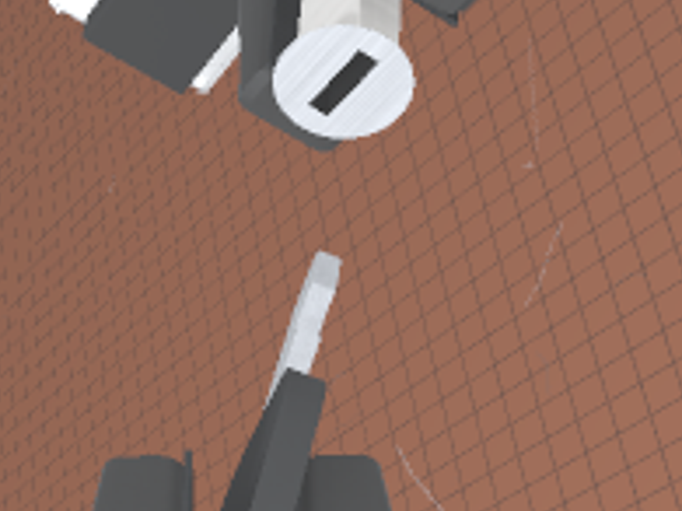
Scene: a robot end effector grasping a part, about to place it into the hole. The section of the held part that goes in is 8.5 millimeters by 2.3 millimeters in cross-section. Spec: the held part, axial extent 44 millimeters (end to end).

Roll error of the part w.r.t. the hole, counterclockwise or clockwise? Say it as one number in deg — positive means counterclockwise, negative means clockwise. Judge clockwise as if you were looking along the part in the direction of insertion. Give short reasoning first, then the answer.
Across its leading end, its midline runs from (314, 258) to (336, 267)
Matched to the hole, that would run from (315, 256) to (334, 269)
So it's rolled about 18° counterclockwise
Answer: +18
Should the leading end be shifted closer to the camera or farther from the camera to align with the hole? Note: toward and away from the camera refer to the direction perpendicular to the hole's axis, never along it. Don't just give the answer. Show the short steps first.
Leading end at (325, 263), hole at (342, 83)
Gap along the axis ≈ 23.5 mm
Pushed straight in, it lands at (339, 96)
Its miss has a component of 13.1 px farther from the camera
Scale that way ≈ 7.73 px/mm
Offset = 13.1 / 7.73 = 1.7 mm
Answer: closer
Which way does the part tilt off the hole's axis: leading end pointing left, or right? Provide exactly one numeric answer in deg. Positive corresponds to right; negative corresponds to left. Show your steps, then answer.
Leading end at (325, 263)
20 mm back along its center line: (278, 423)
If it were straight, that would be at (311, 429)
The difference has a component of 33.5 px left
At about 11.32 px/mm, that's 33.5 / 11.32 = 3.0 mm
Its rear end leans asin(3.0 / 20) = 9° that way, so its leading end points right
Answer: +9
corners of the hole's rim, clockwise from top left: (359, 49), (379, 62), (327, 116), (307, 104)
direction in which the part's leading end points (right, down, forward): [0.26, -0.81, 0.52]
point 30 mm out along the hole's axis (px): (324, 302)
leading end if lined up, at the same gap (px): (329, 250)
